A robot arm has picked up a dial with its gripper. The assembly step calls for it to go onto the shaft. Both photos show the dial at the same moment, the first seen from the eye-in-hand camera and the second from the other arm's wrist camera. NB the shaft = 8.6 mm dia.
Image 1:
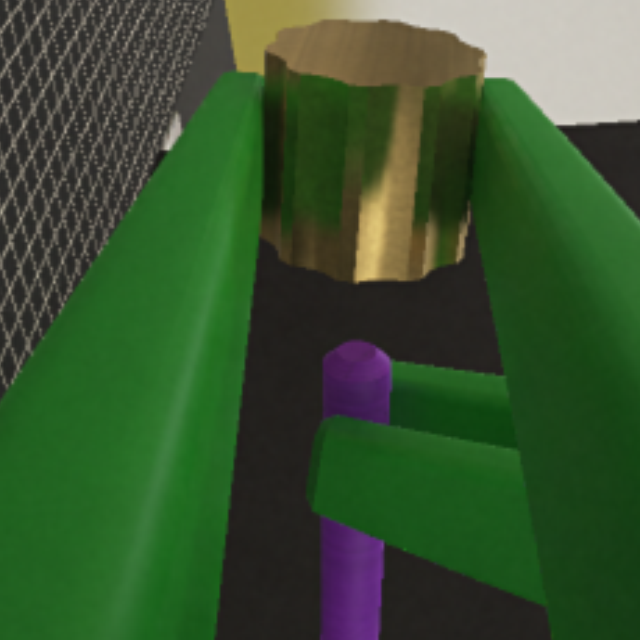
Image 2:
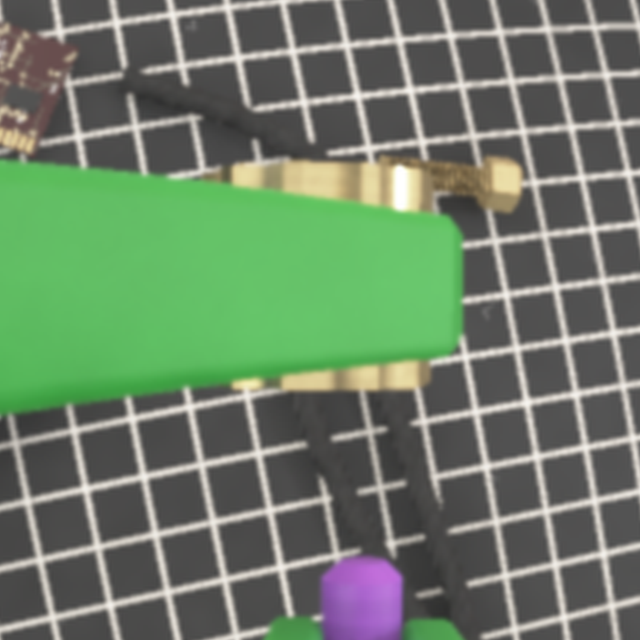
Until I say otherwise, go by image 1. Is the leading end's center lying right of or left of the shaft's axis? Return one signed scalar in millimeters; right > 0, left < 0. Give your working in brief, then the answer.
Leading end at (363, 232), shaft at (357, 351)
Gap along the axis ≈ 19.2 mm
Pushed straight on, it lands at (360, 373)
Its miss has a component of 4.0 px right
Scale that way ≈ 8.17 px/mm
Offset = 4.0 / 8.17 = 0.5 mm
=> 0.5
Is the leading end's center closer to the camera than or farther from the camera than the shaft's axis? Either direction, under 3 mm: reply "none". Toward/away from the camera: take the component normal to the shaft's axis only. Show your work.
Image 1: leading end at (363, 232), shaft at (357, 351)
Image 2: leading end at (316, 381), shaft at (362, 561)
Let g be the gap along the axis, d the offset away from image 1's camera, and s the offset to the right in image 1
s ≈ 0.5 mm
In image 1 it looks 13.5 mm out along the axis: 0.84 g + 0.54 d = 13.5
In image 2 it looks -4.7 mm across the axis (right is positive): 0.95 d + 0.31 s = -4.7
Solving: g = 19.4 mm, d = -5.1 mm
=> Closer
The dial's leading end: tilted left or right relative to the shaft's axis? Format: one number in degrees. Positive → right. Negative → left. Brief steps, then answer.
Leading end at (363, 232)
20 mm back along its center line: (376, 64)
If it were straight, that would be at (366, 64)
The difference has a component of 9.9 px right
At about 9.36 px/mm, that's 9.9 / 9.36 = 1.1 mm
Its rear end leans asin(1.1 / 20) = 3° that way, so its leading end points left
=> -3
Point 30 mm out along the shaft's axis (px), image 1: (360, 127)
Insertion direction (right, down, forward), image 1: [0.01, 0.94, 0.34]
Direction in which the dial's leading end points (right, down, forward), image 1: [-0.04, 0.94, 0.34]
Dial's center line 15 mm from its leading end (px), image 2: (317, 237)
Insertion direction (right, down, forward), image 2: [0.01, 0.98, 0.21]
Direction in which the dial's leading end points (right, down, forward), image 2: [-0.01, 0.96, 0.26]
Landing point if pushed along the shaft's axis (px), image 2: (317, 564)
